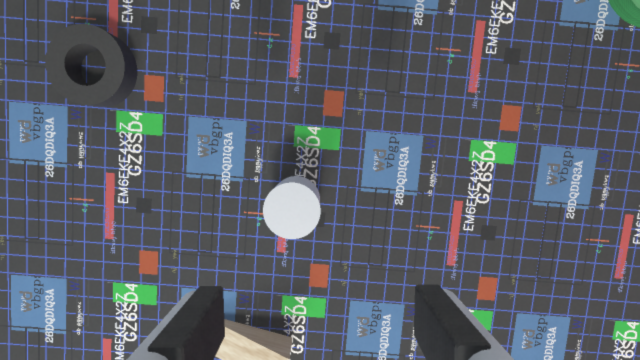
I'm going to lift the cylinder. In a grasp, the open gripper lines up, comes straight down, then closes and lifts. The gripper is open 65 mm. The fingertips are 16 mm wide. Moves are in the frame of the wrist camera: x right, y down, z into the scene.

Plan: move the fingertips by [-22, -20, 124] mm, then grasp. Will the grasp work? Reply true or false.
false

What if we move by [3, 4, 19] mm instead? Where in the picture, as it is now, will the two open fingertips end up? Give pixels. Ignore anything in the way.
[246, 304] and [409, 303]

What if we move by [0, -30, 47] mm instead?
[252, 211] and [386, 210]

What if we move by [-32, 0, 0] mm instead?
[131, 312] and [321, 310]
